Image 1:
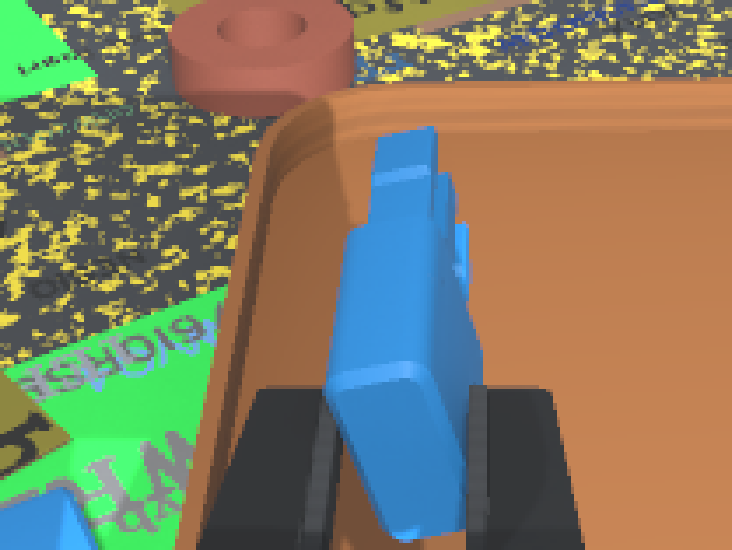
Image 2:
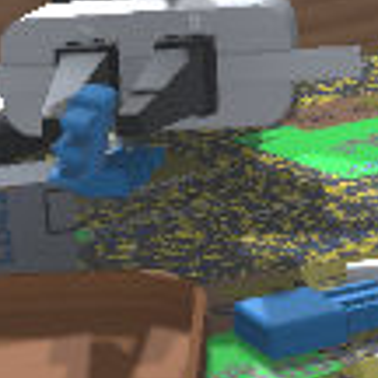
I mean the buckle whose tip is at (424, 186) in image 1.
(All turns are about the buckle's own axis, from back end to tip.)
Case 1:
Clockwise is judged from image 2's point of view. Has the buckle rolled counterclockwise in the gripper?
no
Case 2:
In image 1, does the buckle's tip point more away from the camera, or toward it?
away
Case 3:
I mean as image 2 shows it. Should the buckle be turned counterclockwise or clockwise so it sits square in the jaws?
counterclockwise
